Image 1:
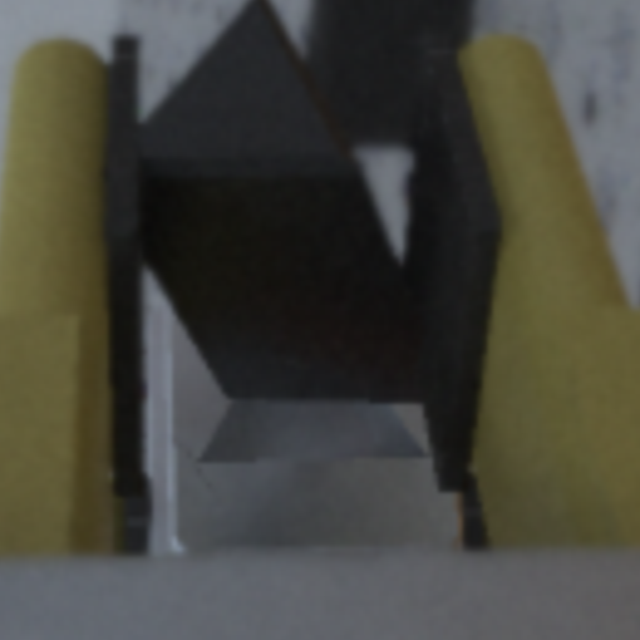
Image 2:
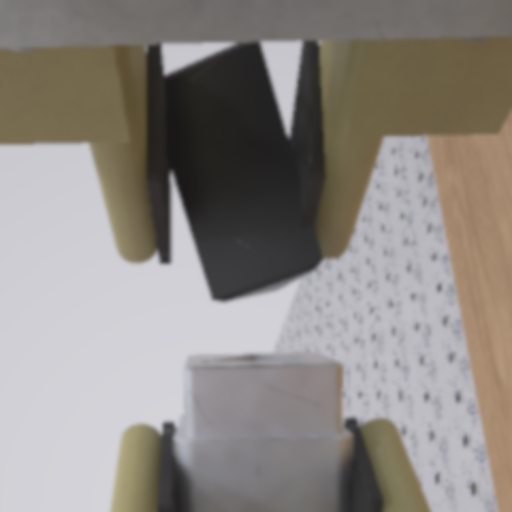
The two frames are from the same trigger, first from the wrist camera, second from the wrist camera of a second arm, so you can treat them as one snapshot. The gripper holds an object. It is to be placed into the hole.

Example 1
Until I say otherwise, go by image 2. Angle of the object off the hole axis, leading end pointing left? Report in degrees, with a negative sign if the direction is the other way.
-17

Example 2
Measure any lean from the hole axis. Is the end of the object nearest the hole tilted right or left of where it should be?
right

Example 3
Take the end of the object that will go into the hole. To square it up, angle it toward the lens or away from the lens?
Away from the lens

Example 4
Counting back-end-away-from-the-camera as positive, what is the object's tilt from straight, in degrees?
4 degrees

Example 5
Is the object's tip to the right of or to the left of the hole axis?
right

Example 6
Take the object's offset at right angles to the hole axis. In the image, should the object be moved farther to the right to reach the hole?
No

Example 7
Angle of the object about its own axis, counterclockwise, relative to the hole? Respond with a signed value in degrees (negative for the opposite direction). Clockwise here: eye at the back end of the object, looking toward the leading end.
-11
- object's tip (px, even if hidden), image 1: (348, 347)
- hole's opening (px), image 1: (308, 397)
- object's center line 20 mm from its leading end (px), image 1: (278, 195)
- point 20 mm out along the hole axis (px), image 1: (329, 280)
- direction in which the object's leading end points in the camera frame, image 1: [0.28, 0.53, 0.80]
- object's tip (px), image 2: (272, 288)
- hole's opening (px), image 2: (257, 358)
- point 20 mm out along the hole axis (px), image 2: (256, 210)
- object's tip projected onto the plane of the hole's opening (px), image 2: (272, 358)
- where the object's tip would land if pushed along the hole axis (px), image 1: (336, 399)
